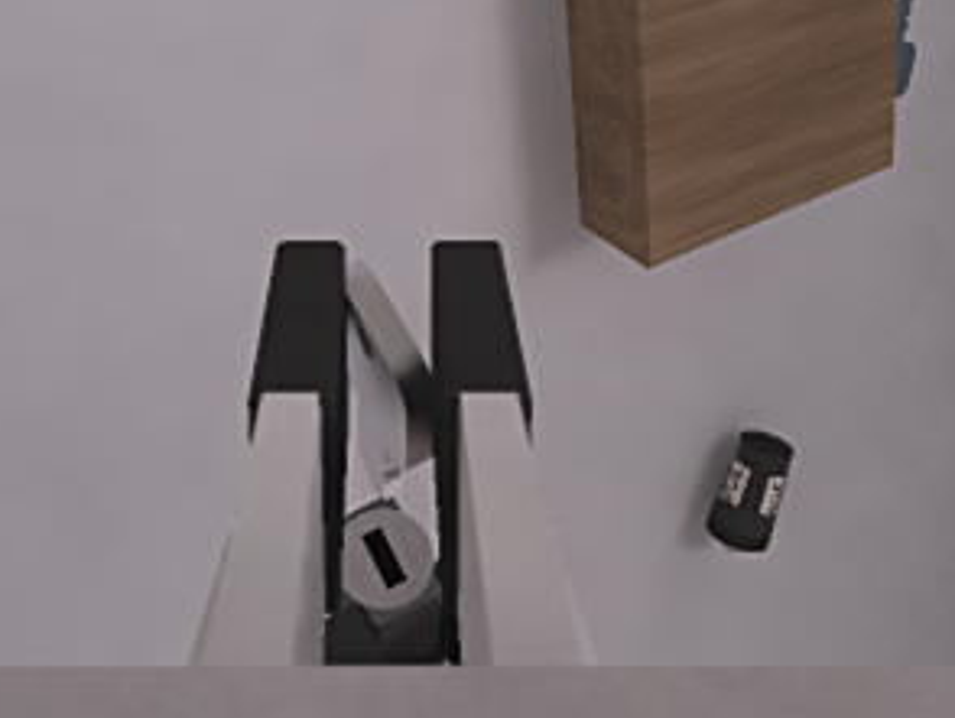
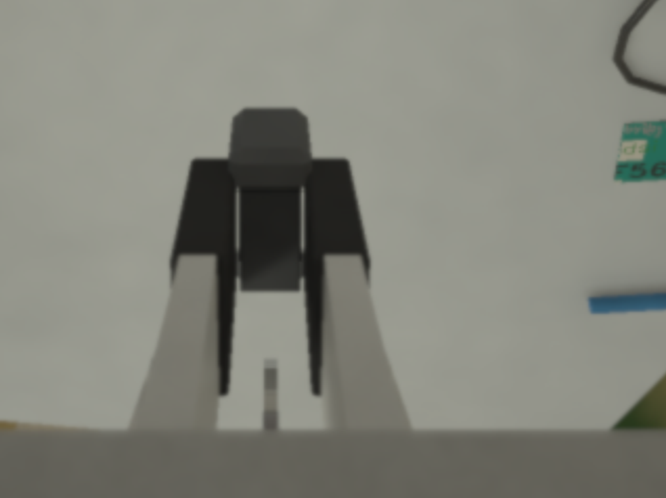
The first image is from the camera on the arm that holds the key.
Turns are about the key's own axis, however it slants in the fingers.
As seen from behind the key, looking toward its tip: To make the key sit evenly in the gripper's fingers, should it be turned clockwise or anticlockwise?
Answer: Clockwise
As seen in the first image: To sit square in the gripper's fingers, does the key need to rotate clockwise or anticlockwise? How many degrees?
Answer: 26.8° clockwise
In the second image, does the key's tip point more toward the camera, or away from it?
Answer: Toward
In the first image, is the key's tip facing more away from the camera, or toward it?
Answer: Away
